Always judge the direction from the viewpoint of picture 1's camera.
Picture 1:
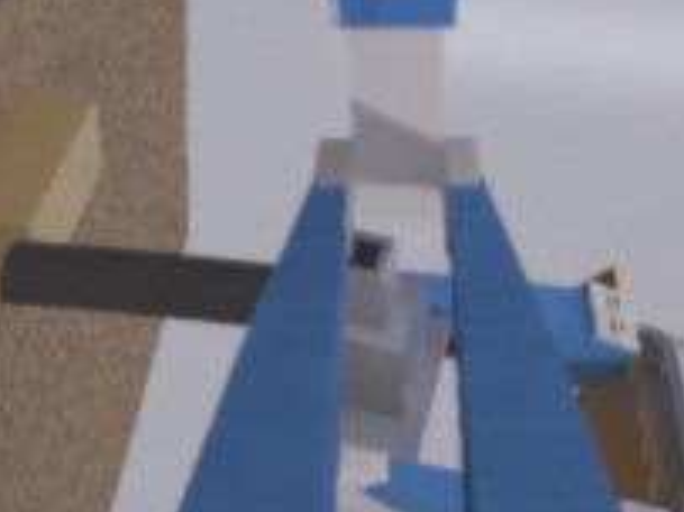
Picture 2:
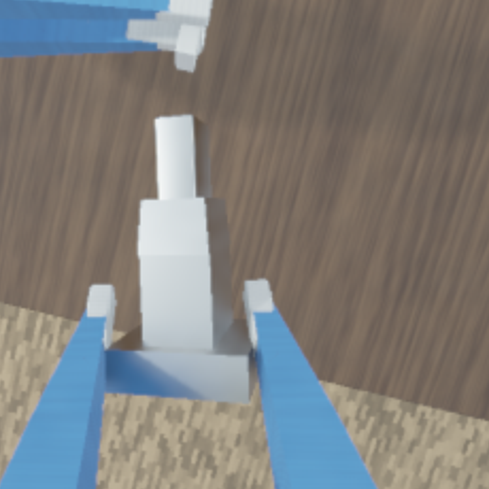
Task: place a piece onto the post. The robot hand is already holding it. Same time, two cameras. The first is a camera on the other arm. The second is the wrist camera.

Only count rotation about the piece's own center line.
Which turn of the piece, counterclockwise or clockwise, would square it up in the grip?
Counterclockwise

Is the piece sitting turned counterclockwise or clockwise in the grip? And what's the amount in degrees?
15° clockwise
